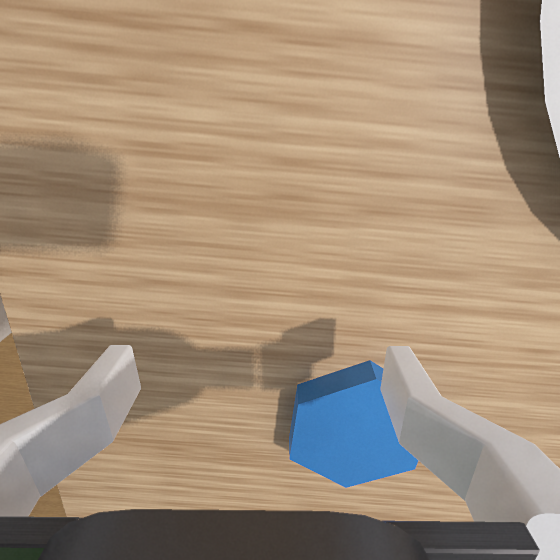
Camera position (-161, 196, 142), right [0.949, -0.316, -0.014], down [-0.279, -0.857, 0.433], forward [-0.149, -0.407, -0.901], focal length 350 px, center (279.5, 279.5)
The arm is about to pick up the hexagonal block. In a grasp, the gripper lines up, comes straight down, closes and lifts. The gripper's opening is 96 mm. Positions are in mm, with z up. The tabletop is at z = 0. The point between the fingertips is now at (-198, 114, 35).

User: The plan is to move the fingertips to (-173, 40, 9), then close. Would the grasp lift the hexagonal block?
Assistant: Yes.

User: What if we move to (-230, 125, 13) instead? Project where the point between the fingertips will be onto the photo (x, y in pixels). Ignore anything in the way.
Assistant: (186, 334)

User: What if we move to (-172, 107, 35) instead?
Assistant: (329, 365)

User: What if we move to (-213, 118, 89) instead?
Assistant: (182, 515)

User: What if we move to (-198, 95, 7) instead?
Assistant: (276, 360)
